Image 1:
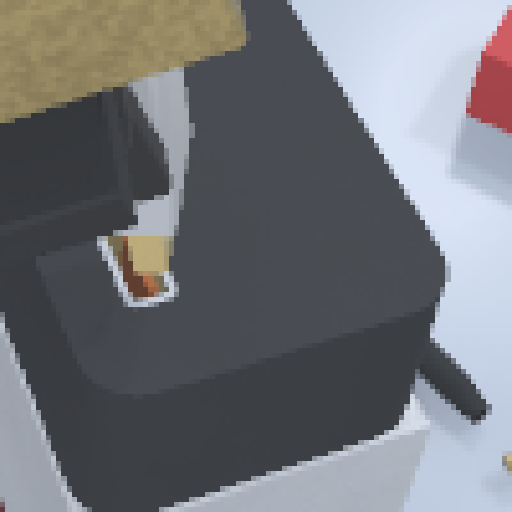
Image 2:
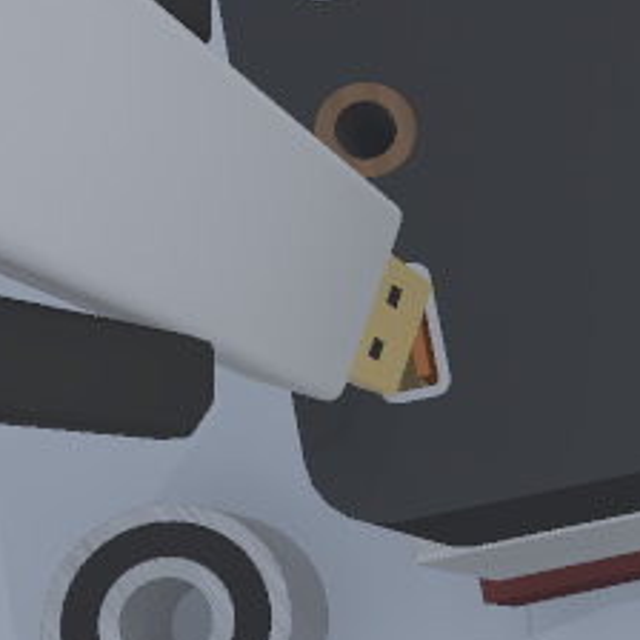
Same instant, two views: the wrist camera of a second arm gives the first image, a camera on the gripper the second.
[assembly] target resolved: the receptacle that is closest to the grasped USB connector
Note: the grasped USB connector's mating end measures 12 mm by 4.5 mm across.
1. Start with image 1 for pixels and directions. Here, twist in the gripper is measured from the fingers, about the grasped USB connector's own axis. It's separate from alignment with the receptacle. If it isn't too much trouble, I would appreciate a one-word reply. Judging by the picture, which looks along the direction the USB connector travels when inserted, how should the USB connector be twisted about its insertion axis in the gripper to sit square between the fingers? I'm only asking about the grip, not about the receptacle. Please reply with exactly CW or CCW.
CCW
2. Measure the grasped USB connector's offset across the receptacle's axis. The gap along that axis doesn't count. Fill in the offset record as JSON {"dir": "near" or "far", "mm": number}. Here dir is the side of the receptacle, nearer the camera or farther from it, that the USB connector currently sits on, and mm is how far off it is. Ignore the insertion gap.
{"dir": "near", "mm": 2.2}
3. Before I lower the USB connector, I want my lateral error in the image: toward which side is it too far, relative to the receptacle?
The right.
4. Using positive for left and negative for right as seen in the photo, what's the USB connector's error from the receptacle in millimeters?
-2.6 mm
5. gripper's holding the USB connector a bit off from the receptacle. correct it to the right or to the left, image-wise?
to the left
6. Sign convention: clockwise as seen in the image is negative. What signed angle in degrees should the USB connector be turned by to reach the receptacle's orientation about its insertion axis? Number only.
29.2
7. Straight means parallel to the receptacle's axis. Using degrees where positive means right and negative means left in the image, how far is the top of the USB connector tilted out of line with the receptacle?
-10.5°
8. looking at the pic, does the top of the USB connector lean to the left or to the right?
left
